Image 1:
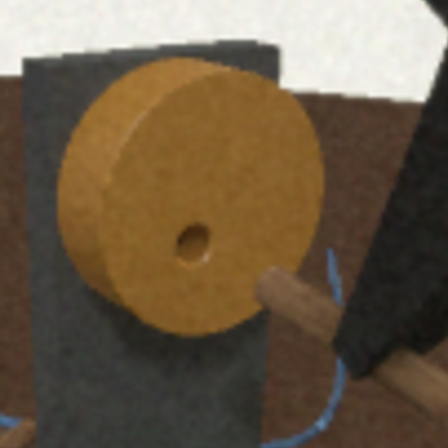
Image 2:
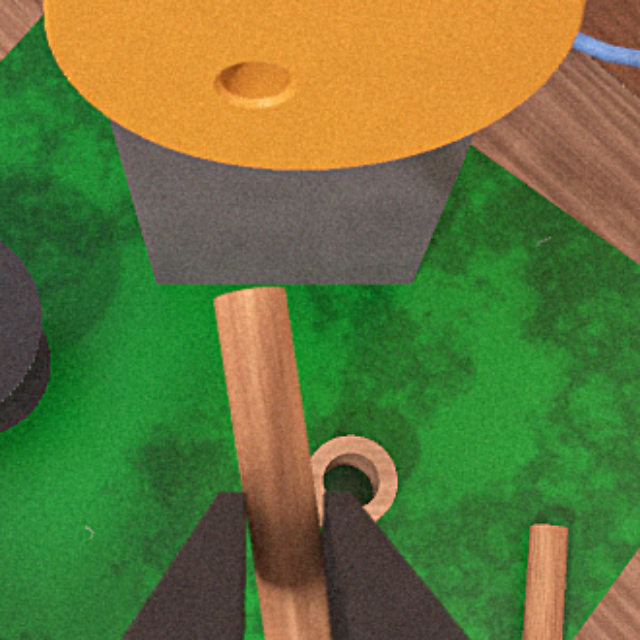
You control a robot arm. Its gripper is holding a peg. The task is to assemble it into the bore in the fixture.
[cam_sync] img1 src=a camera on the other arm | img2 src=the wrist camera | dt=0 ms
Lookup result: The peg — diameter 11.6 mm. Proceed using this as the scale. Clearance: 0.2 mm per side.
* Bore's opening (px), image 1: [195, 245]
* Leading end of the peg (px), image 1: [269, 284]
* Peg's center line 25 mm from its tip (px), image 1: [337, 328]
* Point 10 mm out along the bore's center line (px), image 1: [214, 255]
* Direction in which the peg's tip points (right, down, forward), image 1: [-0.60, -0.52, 0.60]
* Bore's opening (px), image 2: [255, 85]
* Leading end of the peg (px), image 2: [249, 295]
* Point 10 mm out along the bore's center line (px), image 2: [255, 141]
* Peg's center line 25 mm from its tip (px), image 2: [272, 448]
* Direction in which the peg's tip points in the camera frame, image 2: [-0.15, -0.99, -0.01]
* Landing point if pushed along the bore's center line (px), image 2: [249, 85]
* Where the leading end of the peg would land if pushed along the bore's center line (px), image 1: [192, 245]
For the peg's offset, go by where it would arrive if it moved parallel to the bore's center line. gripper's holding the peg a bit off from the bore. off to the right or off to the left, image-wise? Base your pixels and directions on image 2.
to the left
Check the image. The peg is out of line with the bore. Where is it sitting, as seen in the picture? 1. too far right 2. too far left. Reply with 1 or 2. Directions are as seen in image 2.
2
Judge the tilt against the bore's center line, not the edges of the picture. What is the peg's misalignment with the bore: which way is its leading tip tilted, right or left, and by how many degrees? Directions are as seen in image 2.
Left, 8.7 degrees
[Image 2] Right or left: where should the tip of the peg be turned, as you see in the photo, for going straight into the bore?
right
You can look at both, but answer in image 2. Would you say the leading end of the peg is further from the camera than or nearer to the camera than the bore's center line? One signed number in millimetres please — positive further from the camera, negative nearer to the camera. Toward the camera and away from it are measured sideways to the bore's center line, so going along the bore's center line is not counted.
0.0
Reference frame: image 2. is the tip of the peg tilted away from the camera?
no
